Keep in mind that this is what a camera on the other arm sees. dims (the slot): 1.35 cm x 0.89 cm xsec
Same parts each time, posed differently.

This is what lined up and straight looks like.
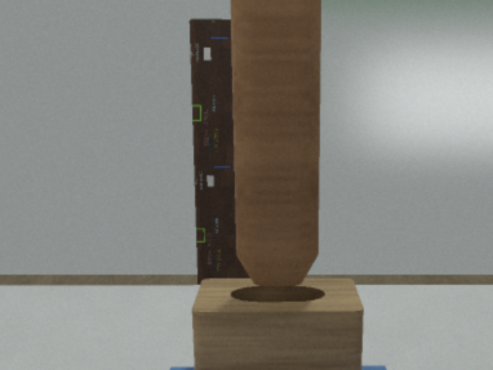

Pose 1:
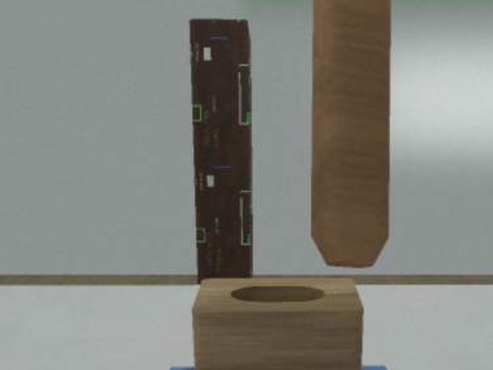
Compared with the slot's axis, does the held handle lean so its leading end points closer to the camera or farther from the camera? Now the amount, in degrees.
Closer, 21°
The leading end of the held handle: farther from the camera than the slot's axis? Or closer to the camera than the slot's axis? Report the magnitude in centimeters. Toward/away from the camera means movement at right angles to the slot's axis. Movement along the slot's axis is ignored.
Farther, 0.05 cm
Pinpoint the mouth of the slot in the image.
(277, 293)
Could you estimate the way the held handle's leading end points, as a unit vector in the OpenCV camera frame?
[-0.01, 1.00, 0.00]

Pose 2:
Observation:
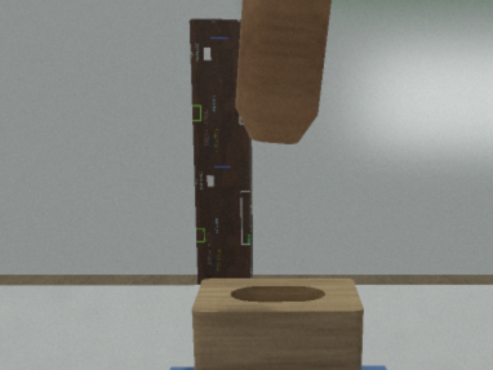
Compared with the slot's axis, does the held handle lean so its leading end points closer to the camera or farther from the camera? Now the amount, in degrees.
Farther, 11°
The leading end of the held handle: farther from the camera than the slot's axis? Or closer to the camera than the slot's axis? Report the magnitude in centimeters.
Farther, 0.56 cm
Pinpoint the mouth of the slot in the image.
(277, 293)
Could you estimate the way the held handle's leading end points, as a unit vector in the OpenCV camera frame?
[-0.11, 0.85, 0.52]

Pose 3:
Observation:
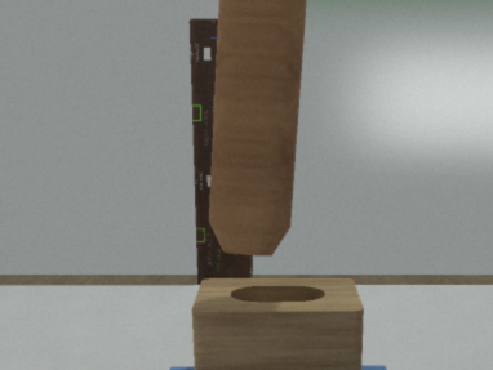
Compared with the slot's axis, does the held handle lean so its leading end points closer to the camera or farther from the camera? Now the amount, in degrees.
Closer, 7°
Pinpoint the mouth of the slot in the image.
(277, 293)
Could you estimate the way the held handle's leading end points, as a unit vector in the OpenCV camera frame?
[-0.07, 0.97, 0.25]
